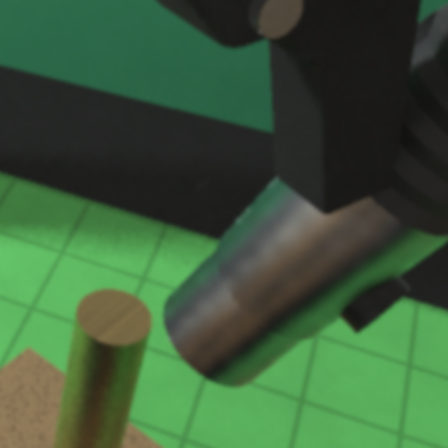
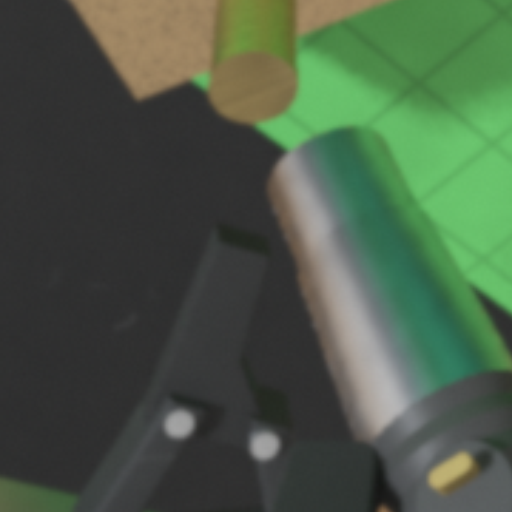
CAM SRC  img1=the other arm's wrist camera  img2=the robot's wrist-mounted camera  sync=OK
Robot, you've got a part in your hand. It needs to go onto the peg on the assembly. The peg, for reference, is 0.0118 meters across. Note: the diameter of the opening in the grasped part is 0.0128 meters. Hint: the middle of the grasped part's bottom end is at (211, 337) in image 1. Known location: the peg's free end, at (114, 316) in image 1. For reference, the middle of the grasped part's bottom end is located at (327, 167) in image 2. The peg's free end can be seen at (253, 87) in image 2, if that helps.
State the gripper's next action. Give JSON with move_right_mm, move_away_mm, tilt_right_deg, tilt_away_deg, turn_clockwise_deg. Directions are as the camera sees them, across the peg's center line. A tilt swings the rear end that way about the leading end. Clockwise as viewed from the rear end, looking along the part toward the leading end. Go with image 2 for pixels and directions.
{"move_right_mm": -9.8, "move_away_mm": -11.2, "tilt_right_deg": -19, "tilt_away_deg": -14, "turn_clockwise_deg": 0}
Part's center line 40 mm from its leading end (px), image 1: (407, 161)
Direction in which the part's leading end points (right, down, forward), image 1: [-0.45, 0.60, 0.66]
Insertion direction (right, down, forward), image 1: [-0.06, 0.74, 0.67]
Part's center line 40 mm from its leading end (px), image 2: (452, 437)
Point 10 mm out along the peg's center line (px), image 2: (251, 135)
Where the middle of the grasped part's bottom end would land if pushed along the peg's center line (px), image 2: (326, 151)
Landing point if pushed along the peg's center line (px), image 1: (206, 352)
